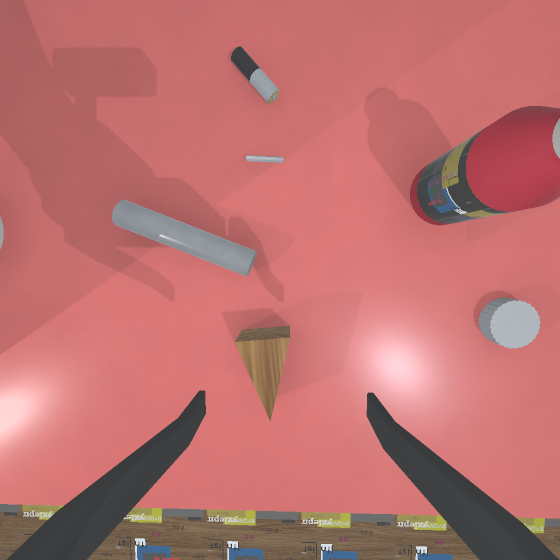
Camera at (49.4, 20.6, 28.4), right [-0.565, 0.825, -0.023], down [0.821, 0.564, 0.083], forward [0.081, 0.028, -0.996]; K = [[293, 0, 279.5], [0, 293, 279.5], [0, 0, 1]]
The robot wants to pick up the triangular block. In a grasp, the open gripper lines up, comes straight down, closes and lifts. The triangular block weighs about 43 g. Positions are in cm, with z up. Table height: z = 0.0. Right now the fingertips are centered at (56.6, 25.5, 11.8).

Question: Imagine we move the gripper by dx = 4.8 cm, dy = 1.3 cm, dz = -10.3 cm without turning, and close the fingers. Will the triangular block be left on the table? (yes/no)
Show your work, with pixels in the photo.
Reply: Open fingertips: (219, 396) and (318, 397)
Their height above the table: 1.5 cm
Way in: clear.
The fingers overlap it by 2.7 cm from their tips.
Width at the pads: 0.9 cm
Once gripped, the pads press on it about 20° from head-on.
Weight: about 43 g
Center of mass: (266, 358), 3.9 cm horizontally from the middle of where it's gripped
The pads can hold that.
Answer: no
